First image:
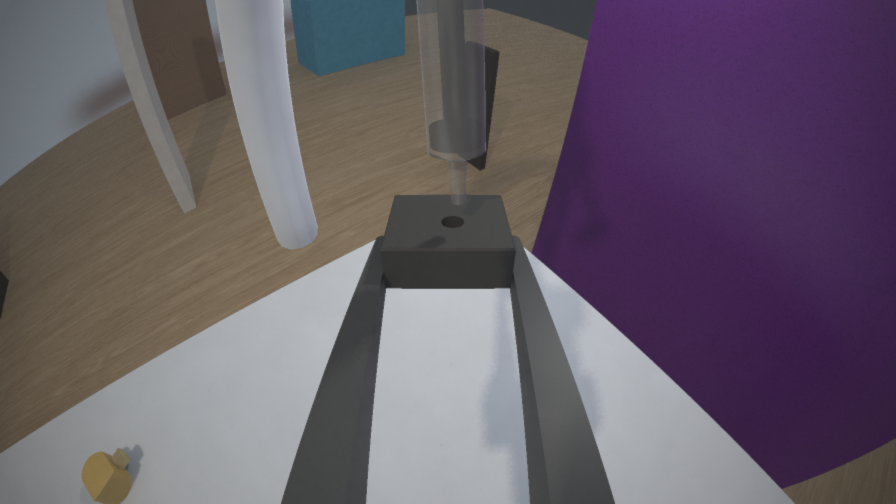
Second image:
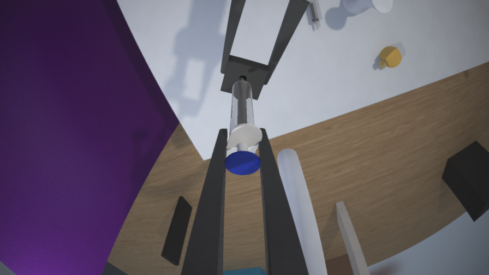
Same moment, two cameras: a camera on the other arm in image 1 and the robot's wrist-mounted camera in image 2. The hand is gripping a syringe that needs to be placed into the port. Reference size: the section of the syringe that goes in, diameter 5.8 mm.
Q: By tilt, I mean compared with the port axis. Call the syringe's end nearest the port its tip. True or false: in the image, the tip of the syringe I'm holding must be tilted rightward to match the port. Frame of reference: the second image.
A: True
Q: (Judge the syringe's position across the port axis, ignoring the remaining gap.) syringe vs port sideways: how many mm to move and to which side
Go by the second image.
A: 1.0 mm, right
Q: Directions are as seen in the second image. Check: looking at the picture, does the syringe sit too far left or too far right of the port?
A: Too far left
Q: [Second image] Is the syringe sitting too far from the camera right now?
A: No
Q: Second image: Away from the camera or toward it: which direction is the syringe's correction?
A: Away from the camera.
